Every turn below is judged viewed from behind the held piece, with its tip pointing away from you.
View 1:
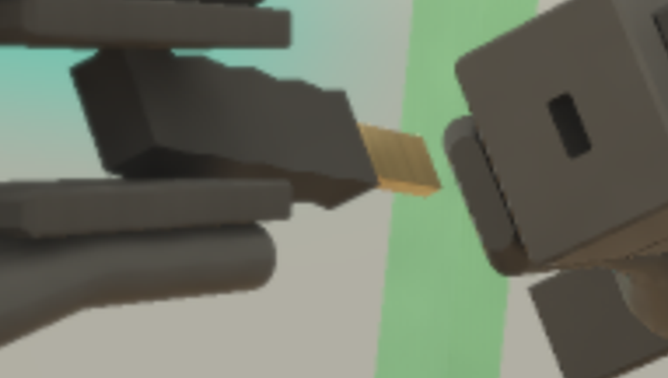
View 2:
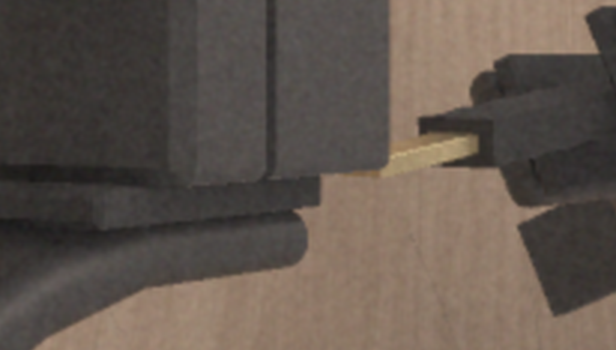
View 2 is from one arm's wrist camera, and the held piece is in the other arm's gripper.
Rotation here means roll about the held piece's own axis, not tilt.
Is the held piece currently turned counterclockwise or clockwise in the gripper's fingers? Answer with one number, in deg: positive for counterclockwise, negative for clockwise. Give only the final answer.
+25
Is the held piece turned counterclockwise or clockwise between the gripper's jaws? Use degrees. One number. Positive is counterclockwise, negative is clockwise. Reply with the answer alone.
+25
